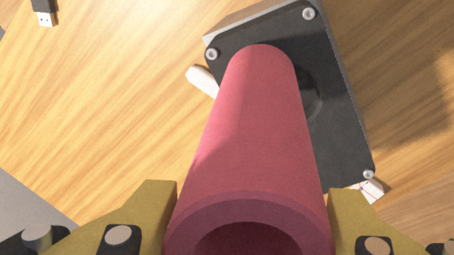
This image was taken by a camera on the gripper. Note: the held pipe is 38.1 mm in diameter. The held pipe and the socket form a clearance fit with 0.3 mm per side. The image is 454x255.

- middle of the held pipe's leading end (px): [260, 77]
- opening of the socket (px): [286, 98]
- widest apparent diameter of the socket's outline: 67 px
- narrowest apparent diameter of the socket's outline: 61 px
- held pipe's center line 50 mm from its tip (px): [257, 120]
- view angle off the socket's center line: 24°
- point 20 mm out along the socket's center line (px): [288, 113]
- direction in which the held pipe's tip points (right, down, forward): [0.01, -0.36, 0.93]
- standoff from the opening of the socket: 3.6 mm
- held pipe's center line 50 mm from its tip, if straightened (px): [257, 119]
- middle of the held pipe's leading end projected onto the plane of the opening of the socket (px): [260, 75]

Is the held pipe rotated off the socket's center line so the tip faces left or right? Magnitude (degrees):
0°

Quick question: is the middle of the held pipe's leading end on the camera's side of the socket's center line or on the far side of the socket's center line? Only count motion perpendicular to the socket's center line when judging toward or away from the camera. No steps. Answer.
camera's side

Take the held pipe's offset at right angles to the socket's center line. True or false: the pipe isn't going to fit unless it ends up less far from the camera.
False

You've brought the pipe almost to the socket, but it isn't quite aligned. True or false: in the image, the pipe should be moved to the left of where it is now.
False
